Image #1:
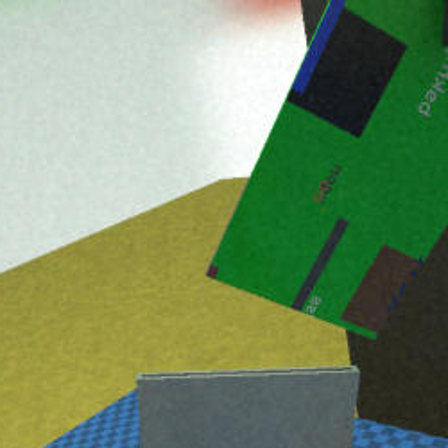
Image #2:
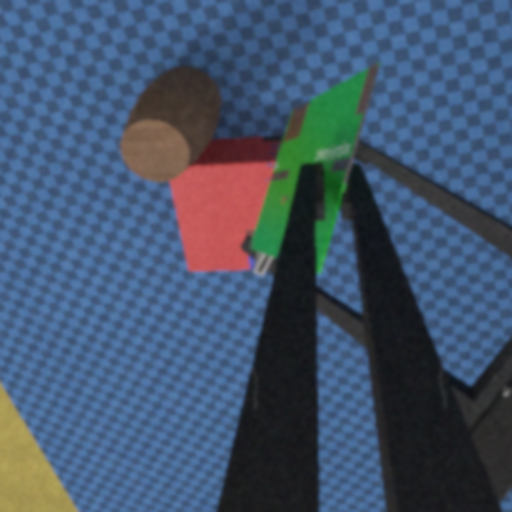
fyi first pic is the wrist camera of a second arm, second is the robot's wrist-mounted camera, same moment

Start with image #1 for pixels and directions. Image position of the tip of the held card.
(294, 309)

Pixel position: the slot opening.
(248, 372)

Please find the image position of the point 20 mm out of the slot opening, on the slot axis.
(249, 296)

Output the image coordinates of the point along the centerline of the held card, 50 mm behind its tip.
(395, 124)

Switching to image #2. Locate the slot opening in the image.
(290, 214)

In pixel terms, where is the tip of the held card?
(272, 177)

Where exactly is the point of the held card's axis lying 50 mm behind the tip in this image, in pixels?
(309, 171)

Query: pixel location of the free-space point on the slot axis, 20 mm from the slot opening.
(288, 234)

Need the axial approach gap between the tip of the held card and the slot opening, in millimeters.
12.1 mm

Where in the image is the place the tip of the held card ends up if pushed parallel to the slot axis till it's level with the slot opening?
(273, 168)

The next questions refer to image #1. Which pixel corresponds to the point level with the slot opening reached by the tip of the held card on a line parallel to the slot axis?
(291, 351)

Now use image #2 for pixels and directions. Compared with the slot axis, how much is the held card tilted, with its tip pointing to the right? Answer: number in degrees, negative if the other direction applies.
-13

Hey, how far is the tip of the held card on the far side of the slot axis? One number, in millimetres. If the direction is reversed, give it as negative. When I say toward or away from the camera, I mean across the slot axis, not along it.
-18.3

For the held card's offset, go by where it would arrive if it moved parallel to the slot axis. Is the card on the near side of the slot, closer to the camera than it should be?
Yes

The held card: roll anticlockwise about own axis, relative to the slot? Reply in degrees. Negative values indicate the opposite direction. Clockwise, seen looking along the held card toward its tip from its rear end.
7

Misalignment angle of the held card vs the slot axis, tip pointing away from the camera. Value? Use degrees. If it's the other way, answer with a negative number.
21

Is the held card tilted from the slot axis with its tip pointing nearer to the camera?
No

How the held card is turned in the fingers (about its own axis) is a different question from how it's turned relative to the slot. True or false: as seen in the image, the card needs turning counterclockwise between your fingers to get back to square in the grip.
True

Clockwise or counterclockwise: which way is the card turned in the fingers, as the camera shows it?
clockwise

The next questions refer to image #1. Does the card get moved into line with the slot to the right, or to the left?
left

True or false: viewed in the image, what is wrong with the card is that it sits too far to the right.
True
